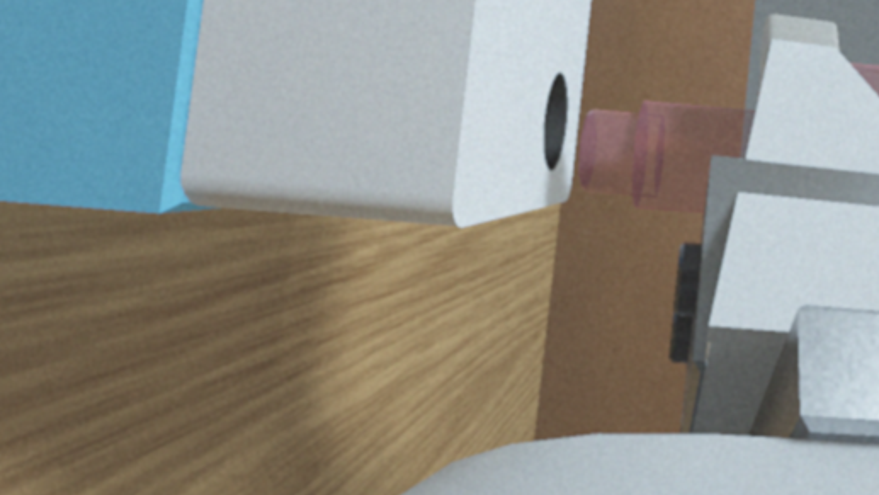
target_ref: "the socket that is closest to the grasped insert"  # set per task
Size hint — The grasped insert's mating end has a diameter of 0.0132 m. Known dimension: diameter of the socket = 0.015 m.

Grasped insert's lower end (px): (588, 150)
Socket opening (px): (556, 121)
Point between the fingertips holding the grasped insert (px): (774, 133)
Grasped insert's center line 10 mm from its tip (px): (651, 155)
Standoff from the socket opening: 5.5 mm
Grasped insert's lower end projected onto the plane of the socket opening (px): (552, 147)
